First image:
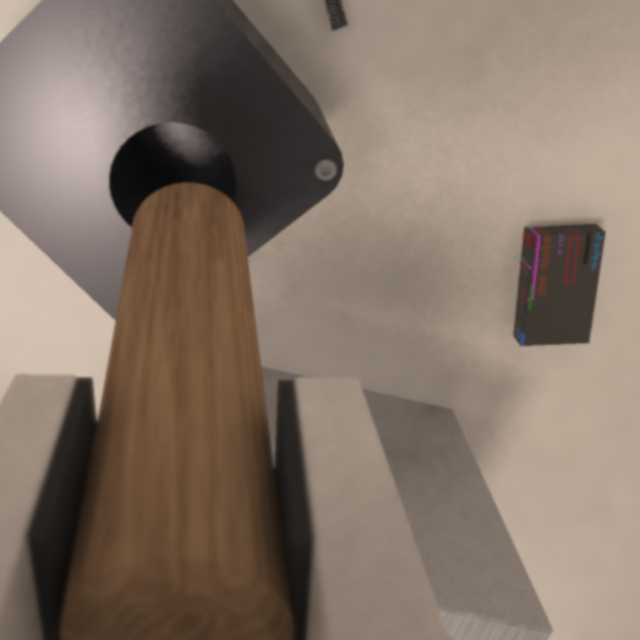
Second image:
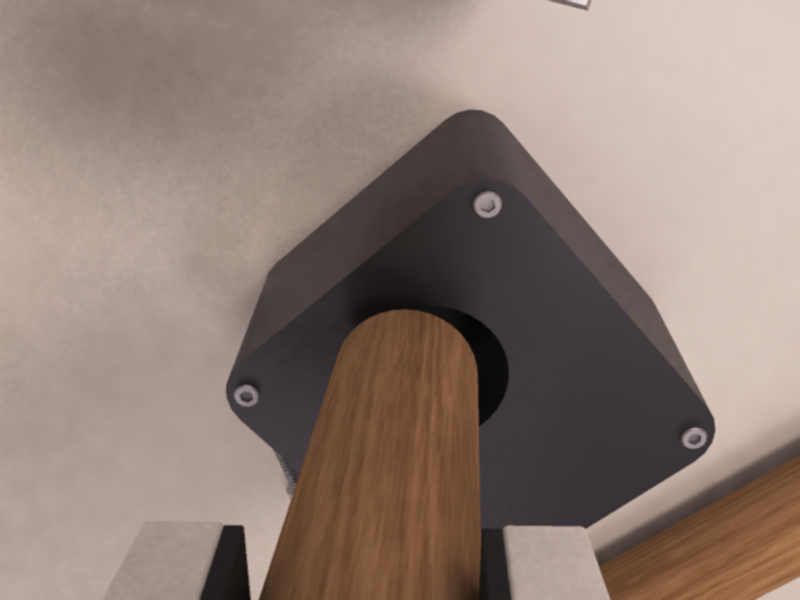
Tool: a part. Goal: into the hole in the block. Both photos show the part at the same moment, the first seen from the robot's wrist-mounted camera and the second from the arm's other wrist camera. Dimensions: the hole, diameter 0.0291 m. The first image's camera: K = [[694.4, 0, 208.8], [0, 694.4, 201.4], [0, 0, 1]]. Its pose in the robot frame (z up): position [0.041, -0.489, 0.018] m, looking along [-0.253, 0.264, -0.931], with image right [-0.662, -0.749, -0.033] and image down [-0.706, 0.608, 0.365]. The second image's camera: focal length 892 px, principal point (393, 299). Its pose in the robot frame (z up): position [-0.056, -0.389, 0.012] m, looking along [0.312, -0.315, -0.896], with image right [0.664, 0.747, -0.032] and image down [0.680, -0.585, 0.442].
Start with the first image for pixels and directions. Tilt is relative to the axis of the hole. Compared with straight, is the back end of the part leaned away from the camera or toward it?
Away from the camera
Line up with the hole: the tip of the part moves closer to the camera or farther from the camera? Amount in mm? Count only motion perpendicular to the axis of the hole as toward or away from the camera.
closer, 6 mm
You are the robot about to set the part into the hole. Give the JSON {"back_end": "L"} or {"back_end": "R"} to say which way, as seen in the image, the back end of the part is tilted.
{"back_end": "R"}
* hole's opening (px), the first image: (172, 184)
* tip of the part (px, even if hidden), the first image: (188, 229)
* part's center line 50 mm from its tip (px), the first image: (184, 386)
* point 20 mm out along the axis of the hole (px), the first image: (164, 219)
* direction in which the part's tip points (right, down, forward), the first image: [-0.01, -0.44, 0.90]
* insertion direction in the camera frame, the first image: [0.03, -0.36, 0.93]
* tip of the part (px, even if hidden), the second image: (406, 370)
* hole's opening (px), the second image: (429, 376)
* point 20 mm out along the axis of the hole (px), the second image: (430, 439)
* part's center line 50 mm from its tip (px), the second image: (379, 552)
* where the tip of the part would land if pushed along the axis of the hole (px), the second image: (407, 343)
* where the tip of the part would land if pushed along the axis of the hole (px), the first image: (190, 212)
